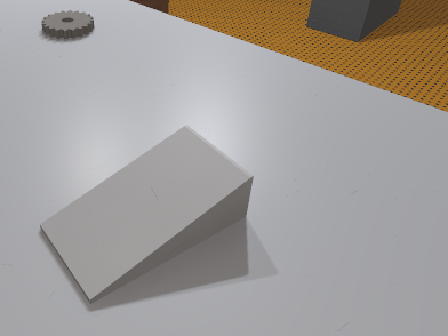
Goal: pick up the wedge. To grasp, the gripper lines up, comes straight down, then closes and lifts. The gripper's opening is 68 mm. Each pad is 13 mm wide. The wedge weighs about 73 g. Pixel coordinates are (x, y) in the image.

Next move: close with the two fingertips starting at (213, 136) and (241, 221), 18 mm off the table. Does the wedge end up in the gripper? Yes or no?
No
